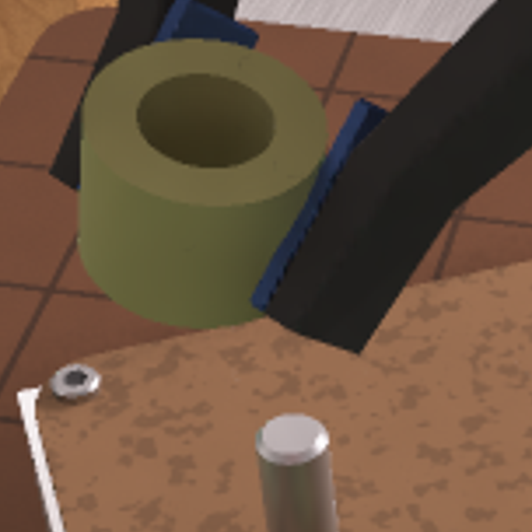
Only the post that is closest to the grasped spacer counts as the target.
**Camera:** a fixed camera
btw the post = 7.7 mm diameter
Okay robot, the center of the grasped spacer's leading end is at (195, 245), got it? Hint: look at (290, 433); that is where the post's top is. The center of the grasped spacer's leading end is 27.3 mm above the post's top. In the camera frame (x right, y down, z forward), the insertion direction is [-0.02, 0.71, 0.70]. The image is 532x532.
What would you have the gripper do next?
Swing the grasped spacer's rear end 9 deg left and 7 deg away from the camera, pivoting on its bottom. Move the grasped spacer 6.9 mm right. Then guide it straight on.
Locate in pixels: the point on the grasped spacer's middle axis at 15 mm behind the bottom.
(205, 133)
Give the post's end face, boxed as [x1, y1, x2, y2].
[262, 414, 319, 453]
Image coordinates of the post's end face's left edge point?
(262, 437)
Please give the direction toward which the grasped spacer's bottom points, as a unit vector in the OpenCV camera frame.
[-0.20, 0.64, 0.75]
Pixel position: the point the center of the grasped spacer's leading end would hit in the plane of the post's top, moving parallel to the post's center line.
(225, 445)
